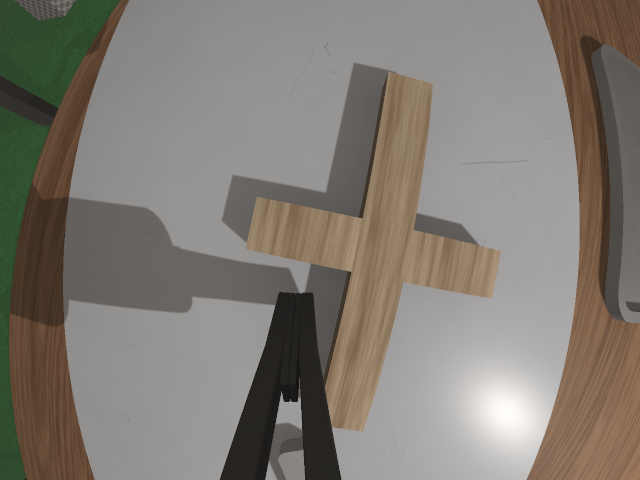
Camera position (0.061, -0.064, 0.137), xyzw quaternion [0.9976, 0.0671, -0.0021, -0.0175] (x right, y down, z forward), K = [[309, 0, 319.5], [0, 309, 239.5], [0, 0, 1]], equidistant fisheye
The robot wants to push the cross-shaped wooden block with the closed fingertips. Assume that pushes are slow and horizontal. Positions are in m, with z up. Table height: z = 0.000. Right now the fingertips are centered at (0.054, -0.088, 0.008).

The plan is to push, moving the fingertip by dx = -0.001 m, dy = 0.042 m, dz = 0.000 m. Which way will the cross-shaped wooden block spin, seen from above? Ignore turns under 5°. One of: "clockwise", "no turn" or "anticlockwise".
clockwise

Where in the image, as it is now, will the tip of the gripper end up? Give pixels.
(306, 204)

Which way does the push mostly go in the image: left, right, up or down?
up

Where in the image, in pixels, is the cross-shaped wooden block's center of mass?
(379, 250)

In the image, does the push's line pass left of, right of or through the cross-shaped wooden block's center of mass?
Left of it

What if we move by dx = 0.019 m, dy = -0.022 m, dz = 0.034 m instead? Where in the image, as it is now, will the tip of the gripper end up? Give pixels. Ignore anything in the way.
(336, 392)
